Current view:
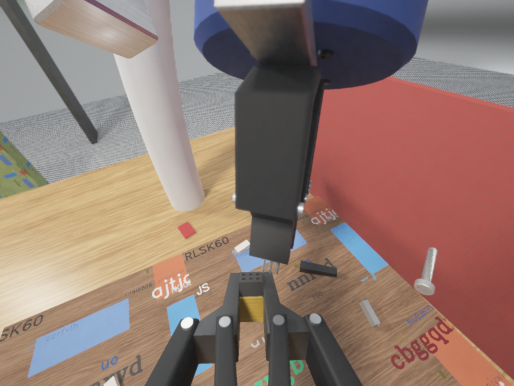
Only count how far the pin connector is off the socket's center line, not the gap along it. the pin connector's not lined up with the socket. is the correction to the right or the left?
to the left

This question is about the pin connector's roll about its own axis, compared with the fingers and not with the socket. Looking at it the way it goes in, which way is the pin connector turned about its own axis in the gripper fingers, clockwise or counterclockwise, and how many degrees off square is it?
17° counterclockwise

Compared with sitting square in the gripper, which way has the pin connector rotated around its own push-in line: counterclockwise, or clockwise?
It has rotated counterclockwise, by 17 degrees.

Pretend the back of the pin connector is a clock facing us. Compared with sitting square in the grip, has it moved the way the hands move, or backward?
It has moved backward, 17°.

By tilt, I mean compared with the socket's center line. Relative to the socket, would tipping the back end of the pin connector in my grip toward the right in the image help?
No
